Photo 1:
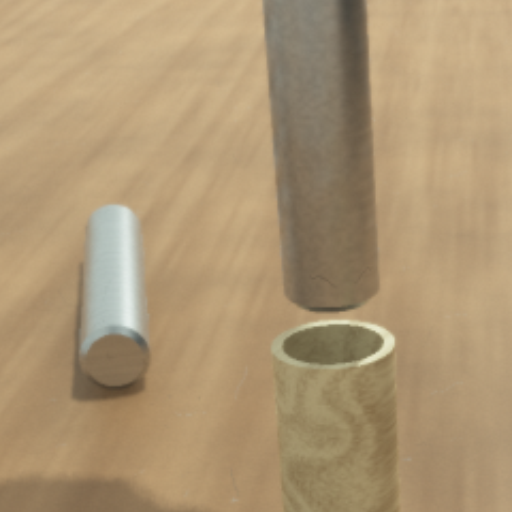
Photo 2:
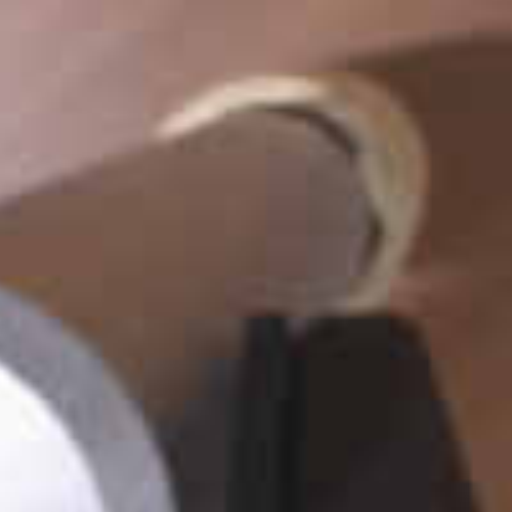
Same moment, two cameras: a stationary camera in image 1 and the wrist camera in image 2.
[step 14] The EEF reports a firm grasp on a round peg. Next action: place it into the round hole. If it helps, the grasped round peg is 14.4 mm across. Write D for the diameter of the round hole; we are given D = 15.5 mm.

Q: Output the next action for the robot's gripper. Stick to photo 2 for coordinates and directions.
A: It's lined up and straight, so guide it straight in.
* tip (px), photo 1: (332, 298)
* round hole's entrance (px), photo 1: (333, 343)
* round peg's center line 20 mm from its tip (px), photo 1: (324, 168)
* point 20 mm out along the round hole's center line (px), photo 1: (326, 218)
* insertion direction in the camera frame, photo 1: [0.03, 0.91, 0.41]
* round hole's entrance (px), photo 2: (271, 216)
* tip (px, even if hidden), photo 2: (258, 221)
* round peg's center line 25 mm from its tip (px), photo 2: (206, 268)
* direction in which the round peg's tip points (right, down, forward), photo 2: [-0.01, 0.03, 1.00]
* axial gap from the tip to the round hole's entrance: 7.5 mm
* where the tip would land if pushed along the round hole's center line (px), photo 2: (270, 211)
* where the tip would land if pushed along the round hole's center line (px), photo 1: (334, 344)
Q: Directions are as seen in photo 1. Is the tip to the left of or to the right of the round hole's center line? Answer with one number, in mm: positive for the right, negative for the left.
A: 0.3
